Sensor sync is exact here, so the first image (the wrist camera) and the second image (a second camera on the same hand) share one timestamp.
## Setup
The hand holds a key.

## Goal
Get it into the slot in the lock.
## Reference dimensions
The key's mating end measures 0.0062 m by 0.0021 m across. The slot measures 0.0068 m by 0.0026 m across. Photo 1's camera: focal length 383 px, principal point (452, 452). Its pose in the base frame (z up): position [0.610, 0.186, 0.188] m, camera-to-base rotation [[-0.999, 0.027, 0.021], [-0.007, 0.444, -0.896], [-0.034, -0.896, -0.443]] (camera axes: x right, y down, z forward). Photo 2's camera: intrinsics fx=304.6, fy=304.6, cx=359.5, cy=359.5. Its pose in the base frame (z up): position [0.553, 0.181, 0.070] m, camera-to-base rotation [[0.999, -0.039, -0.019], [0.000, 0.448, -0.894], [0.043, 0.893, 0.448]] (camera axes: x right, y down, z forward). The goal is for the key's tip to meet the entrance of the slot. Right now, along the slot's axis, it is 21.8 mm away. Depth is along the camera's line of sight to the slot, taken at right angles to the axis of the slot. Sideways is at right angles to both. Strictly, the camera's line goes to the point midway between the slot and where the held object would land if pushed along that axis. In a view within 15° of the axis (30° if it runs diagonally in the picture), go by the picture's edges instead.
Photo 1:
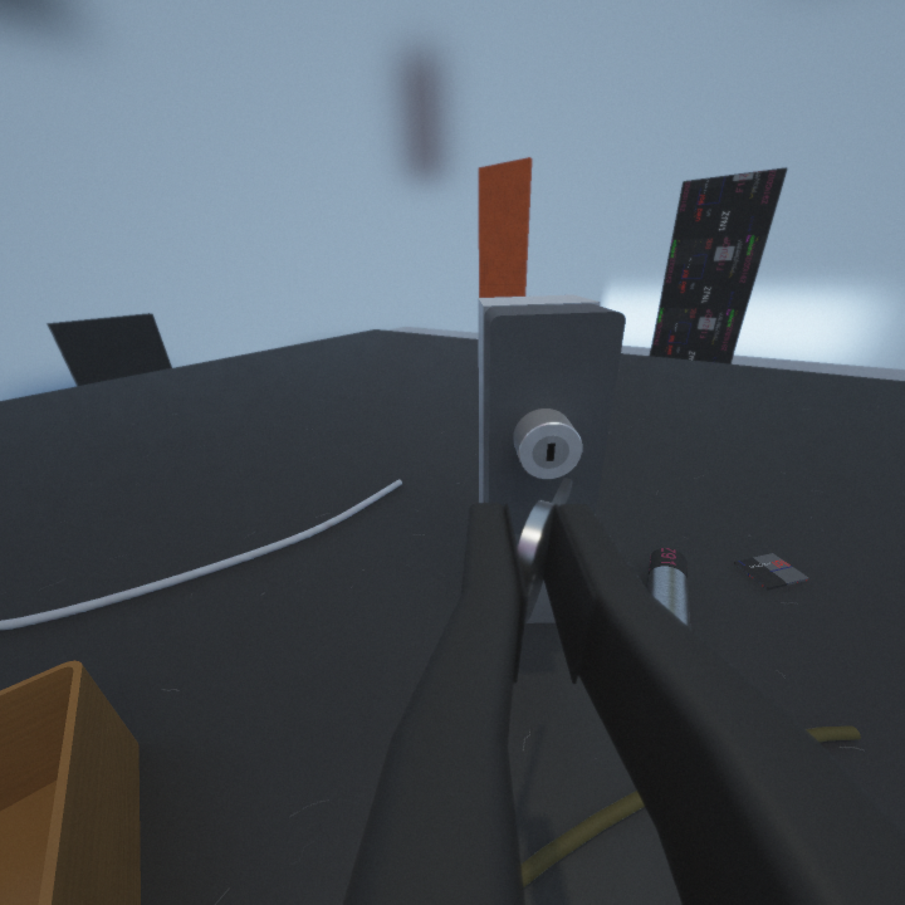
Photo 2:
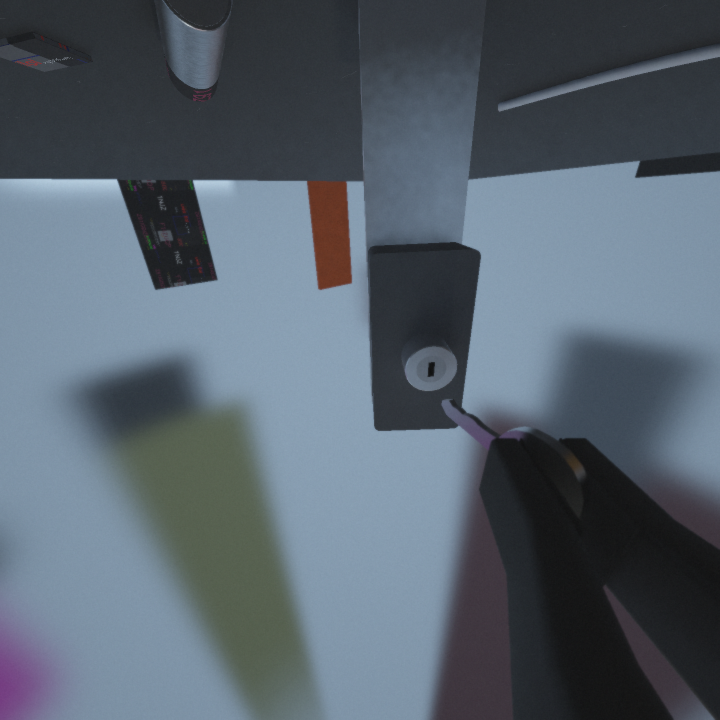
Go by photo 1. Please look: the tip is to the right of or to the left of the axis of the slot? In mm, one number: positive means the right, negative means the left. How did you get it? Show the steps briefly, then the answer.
Tip at (568, 483), slot at (550, 452)
Gap along the axis ≈ 21.8 mm
Pushed straight in, it lands at (551, 449)
Its miss has a component of 1.5 px to the right
Scale that way ≈ 3.09 px/mm
Offset = 1.5 / 3.09 = 0.5 mm
Answer: 0.5

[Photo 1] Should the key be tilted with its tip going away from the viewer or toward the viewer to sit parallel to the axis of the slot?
Toward

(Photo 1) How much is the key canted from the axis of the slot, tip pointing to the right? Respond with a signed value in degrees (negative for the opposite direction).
22
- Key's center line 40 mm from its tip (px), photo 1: (527, 573)
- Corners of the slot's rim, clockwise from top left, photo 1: (547, 443), (555, 443), (553, 461), (546, 461)
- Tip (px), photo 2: (444, 401)
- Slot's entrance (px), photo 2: (431, 369)
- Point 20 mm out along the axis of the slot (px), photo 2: (443, 396)
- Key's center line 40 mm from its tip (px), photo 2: (552, 489)
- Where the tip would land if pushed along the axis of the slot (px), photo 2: (431, 371)

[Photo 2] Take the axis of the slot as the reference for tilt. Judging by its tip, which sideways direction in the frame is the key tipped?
Left

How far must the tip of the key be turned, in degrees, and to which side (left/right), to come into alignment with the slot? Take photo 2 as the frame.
23 degrees, right

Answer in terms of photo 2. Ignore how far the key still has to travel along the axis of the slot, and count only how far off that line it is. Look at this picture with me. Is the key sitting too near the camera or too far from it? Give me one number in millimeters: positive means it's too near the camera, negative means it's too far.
-0.9 mm

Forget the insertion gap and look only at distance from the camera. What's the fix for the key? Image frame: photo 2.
Move it toward the camera.

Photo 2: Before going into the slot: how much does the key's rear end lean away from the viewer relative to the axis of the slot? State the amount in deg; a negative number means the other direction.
13
